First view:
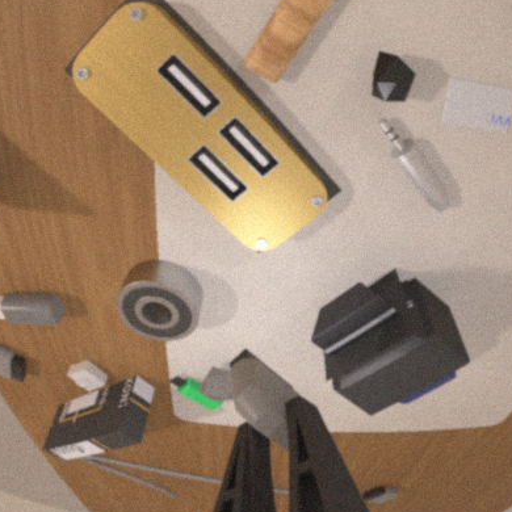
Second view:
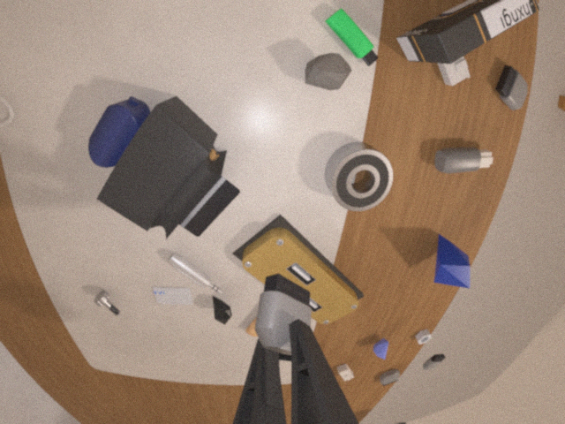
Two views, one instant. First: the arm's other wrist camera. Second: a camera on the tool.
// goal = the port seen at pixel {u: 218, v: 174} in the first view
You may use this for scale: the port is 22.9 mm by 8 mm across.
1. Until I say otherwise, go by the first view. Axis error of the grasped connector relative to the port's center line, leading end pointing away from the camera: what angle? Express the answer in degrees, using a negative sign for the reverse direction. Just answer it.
+20
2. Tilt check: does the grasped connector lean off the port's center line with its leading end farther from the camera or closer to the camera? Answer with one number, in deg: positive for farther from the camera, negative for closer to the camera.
+20
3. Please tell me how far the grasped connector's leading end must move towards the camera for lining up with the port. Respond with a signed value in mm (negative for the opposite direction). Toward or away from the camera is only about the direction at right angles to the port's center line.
+44.9
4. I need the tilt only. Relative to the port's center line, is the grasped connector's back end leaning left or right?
Right
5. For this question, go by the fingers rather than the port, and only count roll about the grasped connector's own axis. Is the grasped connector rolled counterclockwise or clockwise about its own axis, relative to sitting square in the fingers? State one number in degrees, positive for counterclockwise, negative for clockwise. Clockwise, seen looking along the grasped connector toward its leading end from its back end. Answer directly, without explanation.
+2
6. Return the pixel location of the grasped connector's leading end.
(261, 375)
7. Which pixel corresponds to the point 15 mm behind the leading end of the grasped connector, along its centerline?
(271, 401)
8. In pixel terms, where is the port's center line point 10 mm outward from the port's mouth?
(216, 186)
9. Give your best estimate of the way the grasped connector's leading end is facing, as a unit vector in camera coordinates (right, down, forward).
[-0.19, -0.20, 0.96]
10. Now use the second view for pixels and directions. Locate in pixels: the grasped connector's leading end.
(289, 284)
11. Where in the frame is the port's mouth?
(301, 274)
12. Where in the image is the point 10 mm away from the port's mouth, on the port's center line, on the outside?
(303, 285)
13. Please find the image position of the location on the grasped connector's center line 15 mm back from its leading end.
(285, 316)
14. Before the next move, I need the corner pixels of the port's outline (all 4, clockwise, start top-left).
(286, 268), (295, 262), (315, 279), (306, 285)
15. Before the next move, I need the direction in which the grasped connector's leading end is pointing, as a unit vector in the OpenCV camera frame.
[0.12, -0.77, 0.62]
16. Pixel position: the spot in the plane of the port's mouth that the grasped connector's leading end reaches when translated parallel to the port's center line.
(282, 219)
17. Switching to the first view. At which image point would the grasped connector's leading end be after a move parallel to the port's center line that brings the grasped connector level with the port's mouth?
(258, 276)
